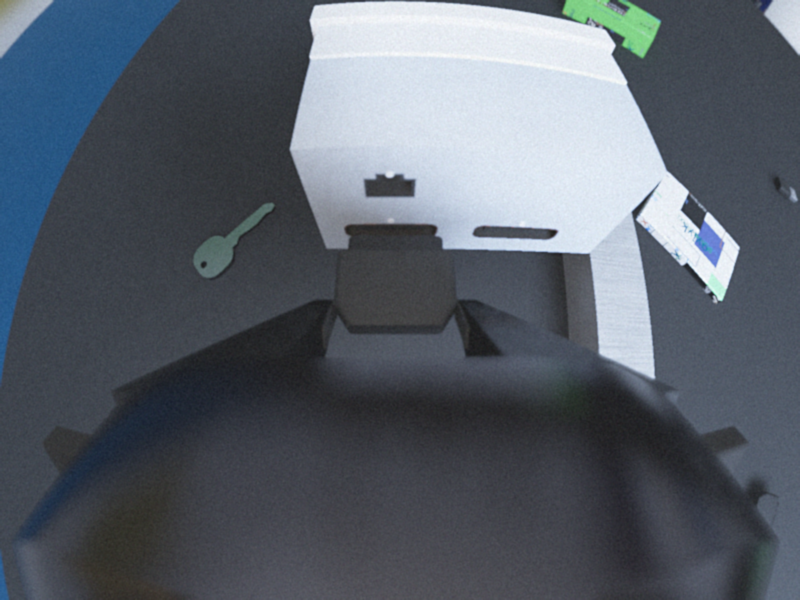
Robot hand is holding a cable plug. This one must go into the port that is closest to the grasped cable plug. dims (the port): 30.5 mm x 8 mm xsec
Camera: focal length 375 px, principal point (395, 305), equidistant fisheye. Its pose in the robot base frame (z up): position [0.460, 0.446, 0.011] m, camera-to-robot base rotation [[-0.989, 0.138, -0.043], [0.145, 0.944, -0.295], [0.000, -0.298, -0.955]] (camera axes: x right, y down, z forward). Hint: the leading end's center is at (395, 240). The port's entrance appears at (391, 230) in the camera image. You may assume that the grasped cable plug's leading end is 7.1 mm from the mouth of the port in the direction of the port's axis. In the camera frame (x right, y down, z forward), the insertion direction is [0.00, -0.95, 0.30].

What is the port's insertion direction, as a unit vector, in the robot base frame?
[-0.14, -0.99, 0.00]

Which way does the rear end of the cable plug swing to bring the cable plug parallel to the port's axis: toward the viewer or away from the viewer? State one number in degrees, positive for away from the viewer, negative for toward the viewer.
4
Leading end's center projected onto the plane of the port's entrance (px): (395, 221)

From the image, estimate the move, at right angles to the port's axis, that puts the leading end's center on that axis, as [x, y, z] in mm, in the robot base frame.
[1.6, -0.2, -5.9]

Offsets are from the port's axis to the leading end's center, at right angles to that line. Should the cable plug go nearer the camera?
No
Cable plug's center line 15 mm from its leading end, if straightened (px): (395, 285)

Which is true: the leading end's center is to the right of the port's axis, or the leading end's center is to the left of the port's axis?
Right

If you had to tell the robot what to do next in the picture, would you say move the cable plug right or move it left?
I'd say move it left.

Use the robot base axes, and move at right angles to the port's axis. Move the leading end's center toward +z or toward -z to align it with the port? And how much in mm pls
5.9 mm -z

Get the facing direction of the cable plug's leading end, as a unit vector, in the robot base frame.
[-0.14, -0.99, -0.06]
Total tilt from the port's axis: 4°
